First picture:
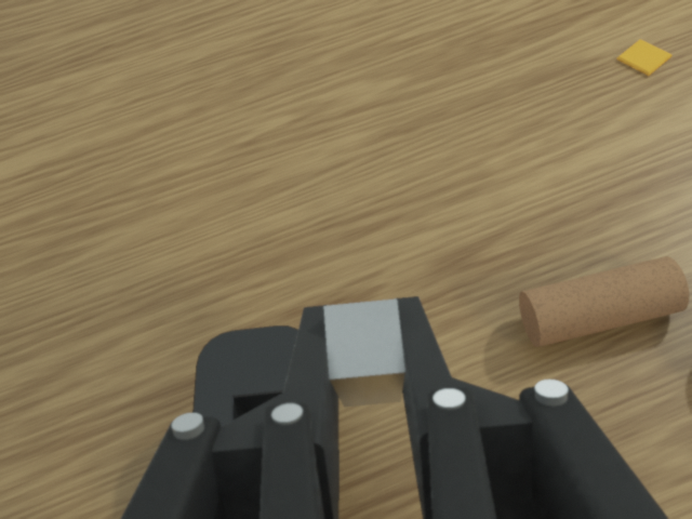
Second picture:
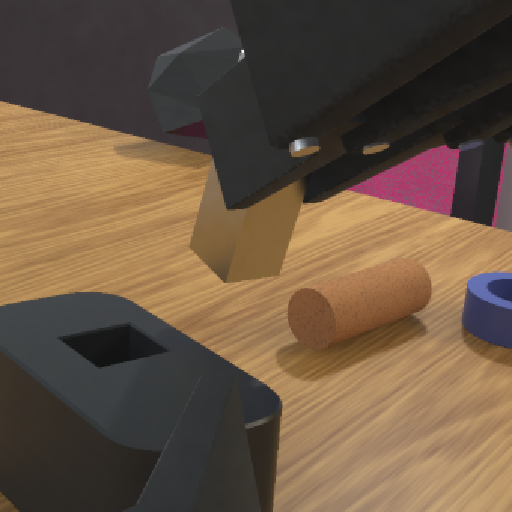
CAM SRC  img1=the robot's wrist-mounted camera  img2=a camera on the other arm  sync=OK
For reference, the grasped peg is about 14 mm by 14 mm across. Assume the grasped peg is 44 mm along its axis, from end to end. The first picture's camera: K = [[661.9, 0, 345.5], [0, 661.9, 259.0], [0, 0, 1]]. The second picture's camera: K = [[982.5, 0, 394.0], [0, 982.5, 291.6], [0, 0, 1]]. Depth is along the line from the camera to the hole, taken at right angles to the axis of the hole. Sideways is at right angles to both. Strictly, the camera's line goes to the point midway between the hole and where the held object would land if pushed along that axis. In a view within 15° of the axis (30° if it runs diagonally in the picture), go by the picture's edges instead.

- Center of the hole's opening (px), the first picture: (260, 420)
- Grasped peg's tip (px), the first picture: (369, 376)
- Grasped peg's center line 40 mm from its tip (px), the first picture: (364, 343)
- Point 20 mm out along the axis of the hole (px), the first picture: (241, 391)
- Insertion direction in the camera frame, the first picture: [0.12, 0.55, 0.83]
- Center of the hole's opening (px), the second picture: (115, 344)
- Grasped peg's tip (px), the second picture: (234, 261)
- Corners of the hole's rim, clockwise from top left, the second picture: (59, 337), (129, 323), (170, 350), (99, 367)
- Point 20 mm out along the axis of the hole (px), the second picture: (117, 245)
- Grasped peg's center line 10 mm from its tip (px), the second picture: (245, 221)
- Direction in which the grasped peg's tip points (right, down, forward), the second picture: [-0.32, 0.83, 0.46]
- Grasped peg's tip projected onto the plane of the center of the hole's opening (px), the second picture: (231, 308)
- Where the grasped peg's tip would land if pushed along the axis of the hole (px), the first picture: (373, 392)

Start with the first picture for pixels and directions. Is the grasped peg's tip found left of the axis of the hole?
No

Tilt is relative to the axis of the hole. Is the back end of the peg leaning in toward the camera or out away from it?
toward

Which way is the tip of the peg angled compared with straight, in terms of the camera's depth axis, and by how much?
Away from the camera, 15°
